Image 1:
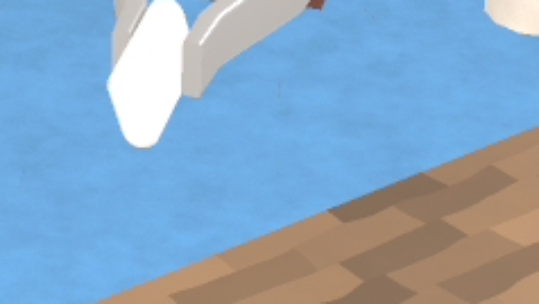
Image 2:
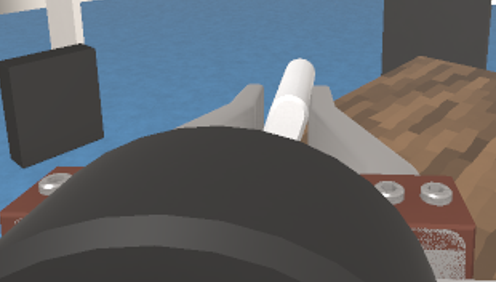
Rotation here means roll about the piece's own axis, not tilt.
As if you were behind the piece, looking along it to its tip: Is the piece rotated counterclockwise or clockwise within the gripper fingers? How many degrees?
clockwise, 18°
